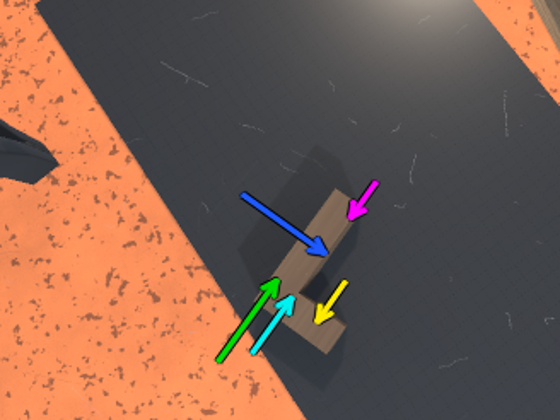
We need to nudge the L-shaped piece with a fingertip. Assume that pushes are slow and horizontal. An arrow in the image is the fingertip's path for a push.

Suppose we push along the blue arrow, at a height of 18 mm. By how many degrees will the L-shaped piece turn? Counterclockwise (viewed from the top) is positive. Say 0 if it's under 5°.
-27
